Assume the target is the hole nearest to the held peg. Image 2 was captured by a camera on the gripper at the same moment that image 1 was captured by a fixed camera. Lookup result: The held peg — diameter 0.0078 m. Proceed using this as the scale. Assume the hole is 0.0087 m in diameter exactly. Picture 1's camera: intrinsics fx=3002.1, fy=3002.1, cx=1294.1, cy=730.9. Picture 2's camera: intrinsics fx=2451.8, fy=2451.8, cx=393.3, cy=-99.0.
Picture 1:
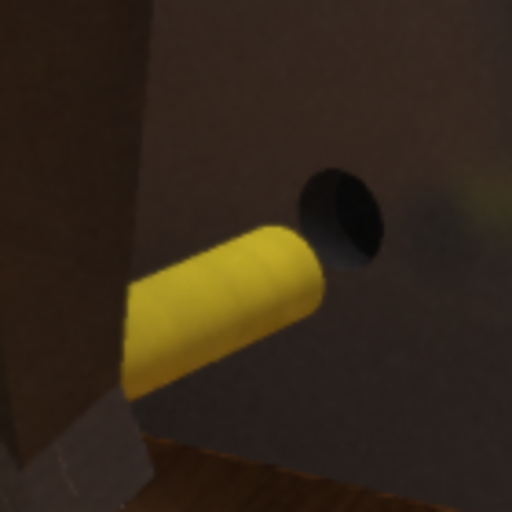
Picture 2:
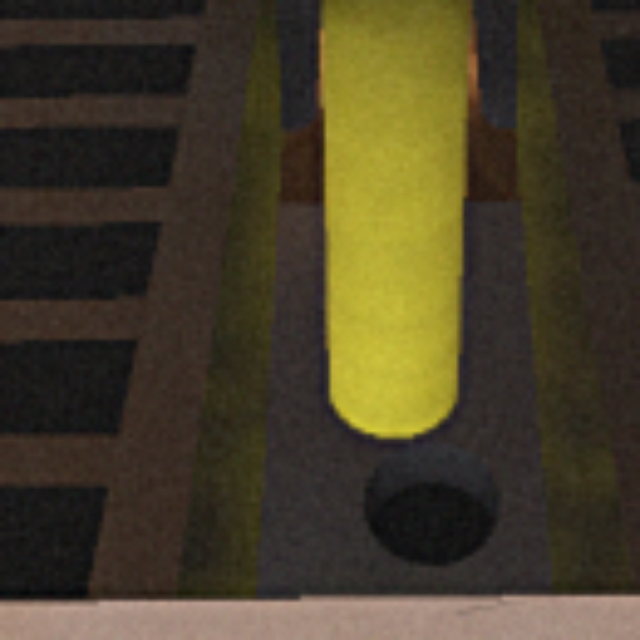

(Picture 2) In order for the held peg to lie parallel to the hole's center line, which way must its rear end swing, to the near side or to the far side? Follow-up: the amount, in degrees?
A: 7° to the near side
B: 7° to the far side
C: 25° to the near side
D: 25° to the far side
A

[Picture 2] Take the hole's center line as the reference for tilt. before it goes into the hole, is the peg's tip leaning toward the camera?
yes

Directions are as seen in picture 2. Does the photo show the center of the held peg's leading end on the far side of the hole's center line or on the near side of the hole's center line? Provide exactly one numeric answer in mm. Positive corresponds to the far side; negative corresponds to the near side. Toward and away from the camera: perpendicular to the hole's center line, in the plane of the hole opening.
2.2

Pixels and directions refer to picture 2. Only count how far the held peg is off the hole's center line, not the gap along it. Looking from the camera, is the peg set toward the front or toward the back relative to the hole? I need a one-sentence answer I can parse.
It is set toward the back.

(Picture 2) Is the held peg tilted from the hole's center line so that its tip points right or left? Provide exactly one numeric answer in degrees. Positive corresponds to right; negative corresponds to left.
-1

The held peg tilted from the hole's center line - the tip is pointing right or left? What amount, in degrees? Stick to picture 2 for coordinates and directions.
Left, 1°
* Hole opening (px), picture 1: [340, 220]
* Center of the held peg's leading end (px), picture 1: [283, 272]
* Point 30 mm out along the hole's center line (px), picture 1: [88, 285]
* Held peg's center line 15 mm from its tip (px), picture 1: [156, 330]
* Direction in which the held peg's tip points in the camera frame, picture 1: [0.38, -0.43, 0.82]
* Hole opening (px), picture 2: [431, 503]
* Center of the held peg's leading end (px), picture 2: [393, 384]
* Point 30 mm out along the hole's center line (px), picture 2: [433, 221]
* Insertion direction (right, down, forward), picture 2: [0.01, 0.68, 0.73]
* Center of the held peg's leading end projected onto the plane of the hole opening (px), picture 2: [395, 472]
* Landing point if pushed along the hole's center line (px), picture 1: [363, 250]

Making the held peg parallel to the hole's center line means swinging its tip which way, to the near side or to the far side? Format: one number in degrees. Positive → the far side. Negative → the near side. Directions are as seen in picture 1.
4

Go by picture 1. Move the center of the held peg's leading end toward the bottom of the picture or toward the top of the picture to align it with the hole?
Up

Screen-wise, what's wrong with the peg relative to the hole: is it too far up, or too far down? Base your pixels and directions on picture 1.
It's too far down on the screen.
